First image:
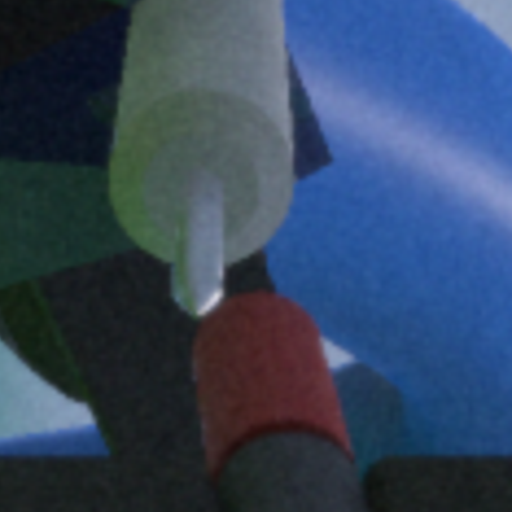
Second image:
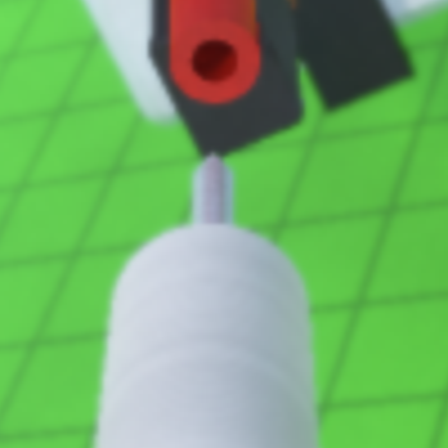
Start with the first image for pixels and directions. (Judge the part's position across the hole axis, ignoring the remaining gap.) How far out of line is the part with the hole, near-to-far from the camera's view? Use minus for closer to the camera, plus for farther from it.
+0.9 mm

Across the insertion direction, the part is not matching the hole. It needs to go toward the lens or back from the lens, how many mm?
Toward the lens, 0.9 mm.

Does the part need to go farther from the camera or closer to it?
Closer to the camera, by 0.9 mm.

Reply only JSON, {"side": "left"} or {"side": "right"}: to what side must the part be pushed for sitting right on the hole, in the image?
{"side": "right"}

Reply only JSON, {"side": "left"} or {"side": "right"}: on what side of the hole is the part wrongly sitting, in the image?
{"side": "left"}

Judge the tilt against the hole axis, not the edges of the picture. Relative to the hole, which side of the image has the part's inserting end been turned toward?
Left
